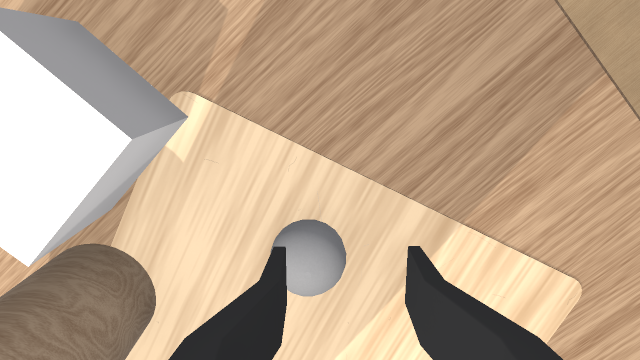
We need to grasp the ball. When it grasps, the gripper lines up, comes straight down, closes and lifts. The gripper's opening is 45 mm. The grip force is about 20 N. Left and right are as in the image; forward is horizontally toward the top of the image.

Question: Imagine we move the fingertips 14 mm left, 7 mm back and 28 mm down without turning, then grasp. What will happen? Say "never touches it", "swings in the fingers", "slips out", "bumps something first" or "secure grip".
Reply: secure grip

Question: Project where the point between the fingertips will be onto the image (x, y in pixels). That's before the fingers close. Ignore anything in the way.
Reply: [310, 258]

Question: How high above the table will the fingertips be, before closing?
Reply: 20 mm
